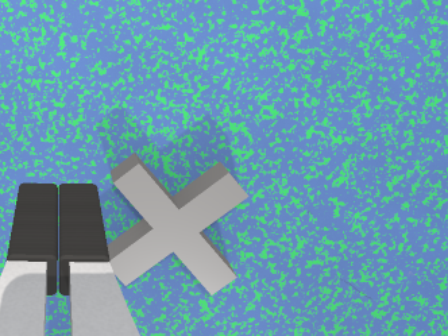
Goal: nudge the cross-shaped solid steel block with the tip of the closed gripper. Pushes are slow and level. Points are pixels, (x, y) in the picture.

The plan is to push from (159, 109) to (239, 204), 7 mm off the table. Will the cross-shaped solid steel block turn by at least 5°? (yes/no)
yes
